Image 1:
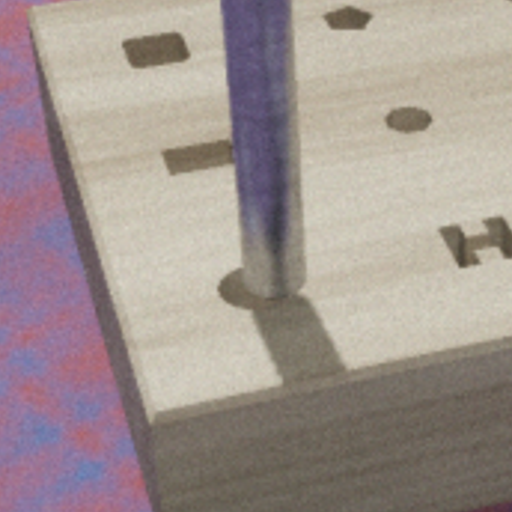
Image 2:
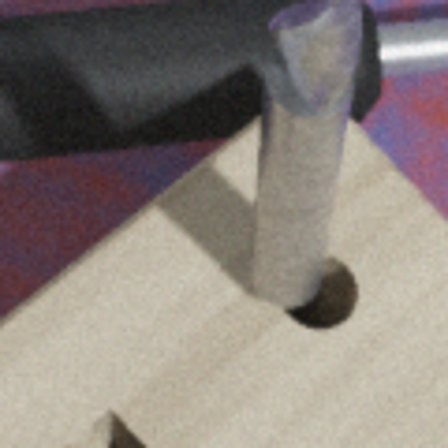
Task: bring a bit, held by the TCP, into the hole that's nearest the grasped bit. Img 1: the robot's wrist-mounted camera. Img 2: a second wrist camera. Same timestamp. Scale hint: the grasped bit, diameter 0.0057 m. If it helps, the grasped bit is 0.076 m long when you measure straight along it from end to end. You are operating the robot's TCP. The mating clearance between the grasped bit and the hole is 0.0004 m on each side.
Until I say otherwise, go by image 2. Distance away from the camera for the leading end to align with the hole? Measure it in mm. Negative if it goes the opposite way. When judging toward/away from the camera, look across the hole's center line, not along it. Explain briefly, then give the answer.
Image 2: leading end at (285, 276), hole at (318, 292)
Image 1: leading end at (275, 283), hole at (253, 287)
Let g be the gap along the axis, d the offset away from image 2's camera, and s the offset to the right in image 2
s ≈ -2.7 mm
In image 2 it looks 0.8 mm out along the axis: 0.37 g + 0.93 d + 0.02 s = 0.8
In image 1 it looks 0.2 mm out along the axis: 0.78 g - 0.49 d + 0.38 s = 0.2
Solving: g = 1.7 mm, d = 0.2 mm
Answer: -0.2

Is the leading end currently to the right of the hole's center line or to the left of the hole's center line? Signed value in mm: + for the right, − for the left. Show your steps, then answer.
Leading end at (285, 276), hole at (318, 292)
Gap along the axis ≈ 1.7 mm
Pushed straight in, it lands at (284, 284)
Its miss has a component of 34.4 px to the left
Scale that way ≈ 12.69 px/mm
Offset = 34.4 / 12.69 = 2.7 mm
Answer: -2.7
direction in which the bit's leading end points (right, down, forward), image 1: [0.00, 0.77, 0.64]
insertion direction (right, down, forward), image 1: [0.00, 0.76, 0.65]
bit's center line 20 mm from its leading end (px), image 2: (298, 167)
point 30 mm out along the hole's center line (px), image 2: (344, 119)
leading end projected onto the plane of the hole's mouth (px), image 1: (276, 298)
